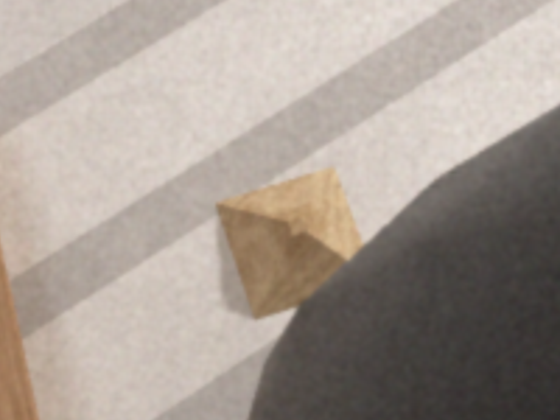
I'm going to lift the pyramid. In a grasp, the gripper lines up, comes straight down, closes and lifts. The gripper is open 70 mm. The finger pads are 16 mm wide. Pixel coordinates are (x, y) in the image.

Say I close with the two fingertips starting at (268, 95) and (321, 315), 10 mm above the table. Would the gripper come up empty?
Yes
